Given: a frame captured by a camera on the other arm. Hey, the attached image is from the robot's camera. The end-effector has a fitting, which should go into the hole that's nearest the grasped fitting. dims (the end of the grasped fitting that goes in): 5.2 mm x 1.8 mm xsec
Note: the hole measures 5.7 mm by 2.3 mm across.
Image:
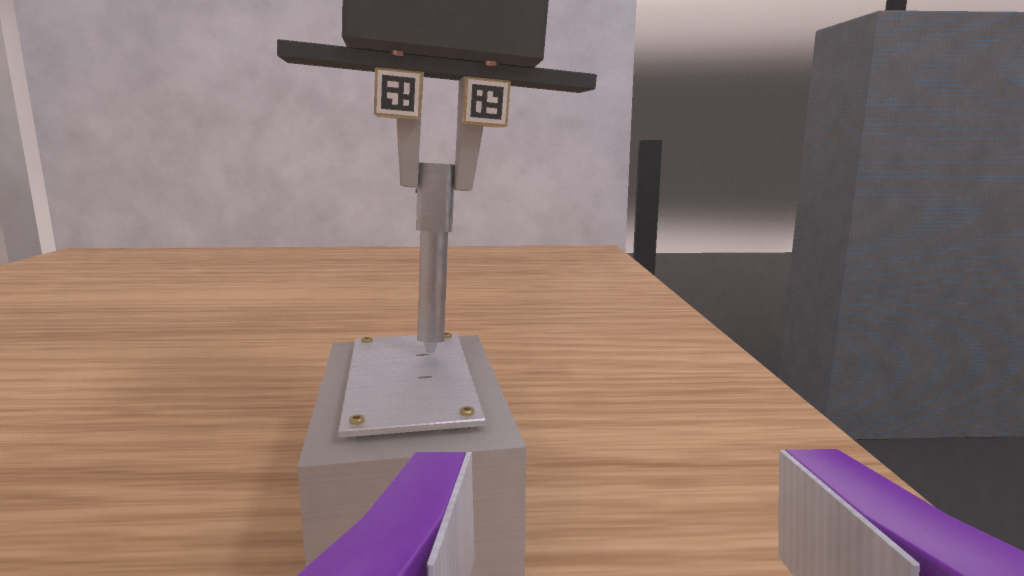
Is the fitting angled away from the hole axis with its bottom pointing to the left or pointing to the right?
Left
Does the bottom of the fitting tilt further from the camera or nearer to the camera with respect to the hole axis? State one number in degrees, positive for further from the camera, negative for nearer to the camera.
-4
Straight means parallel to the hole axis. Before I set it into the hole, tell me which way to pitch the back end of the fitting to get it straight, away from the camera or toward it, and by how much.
Toward the camera by 4°
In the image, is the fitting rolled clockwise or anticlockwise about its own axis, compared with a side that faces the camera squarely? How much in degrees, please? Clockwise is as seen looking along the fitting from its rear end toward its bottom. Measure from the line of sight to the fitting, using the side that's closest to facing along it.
Can't tell exactly from this view: probably between 43 degrees clockwise and 5 degrees clockwise. A closer look or another angle would help.
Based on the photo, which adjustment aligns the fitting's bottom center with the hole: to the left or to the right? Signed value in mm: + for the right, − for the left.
-3.5
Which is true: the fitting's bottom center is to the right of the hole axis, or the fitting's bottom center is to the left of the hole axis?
Right
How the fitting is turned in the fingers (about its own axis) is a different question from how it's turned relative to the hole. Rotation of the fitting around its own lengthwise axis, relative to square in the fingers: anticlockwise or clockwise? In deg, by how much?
Hard to tell from this view: somewhere between 20 degrees clockwise and 18 degrees anticlockwise. A closer look or another angle would help.
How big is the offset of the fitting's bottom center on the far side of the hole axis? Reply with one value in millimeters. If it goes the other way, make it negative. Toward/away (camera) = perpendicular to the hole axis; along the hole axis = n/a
0.3
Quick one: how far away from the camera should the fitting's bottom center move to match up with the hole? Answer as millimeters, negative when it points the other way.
-0.3
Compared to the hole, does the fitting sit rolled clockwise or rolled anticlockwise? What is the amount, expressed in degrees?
Can't tell exactly from this view: probably between 30 degrees clockwise and 7 degrees anticlockwise. I'd look again from closer, or from another side.
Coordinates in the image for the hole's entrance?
(421, 354)
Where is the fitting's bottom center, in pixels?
(430, 352)
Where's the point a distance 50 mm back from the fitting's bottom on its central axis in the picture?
(434, 234)
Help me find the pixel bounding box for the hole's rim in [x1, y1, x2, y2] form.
[415, 353, 428, 355]
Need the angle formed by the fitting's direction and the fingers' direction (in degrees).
4 degrees
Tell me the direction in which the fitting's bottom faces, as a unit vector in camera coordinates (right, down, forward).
[-0.05, 0.99, 0.15]
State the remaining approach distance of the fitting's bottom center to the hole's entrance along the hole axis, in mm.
0.9 mm
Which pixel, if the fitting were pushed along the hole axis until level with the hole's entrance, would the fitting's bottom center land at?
(430, 354)
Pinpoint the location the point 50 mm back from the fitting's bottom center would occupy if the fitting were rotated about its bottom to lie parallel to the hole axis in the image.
(426, 235)
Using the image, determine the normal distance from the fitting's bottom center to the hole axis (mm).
3.6 mm
